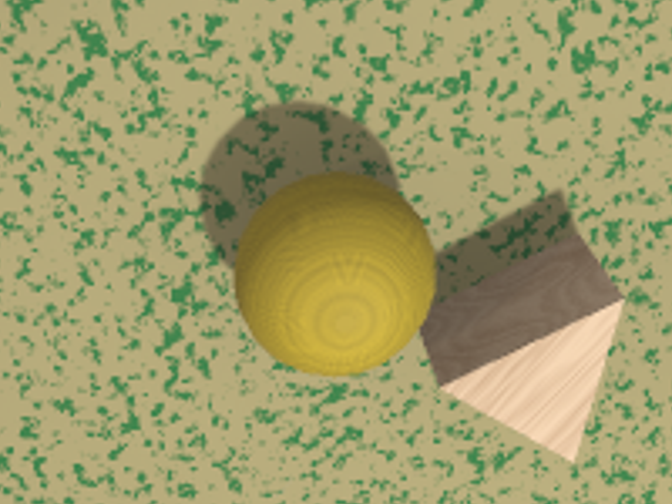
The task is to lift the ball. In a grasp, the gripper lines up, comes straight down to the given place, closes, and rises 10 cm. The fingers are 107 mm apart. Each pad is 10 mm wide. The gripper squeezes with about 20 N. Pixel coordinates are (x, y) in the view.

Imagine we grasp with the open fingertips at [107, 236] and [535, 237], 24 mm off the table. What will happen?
It's held firmly, and lifts cleanly.
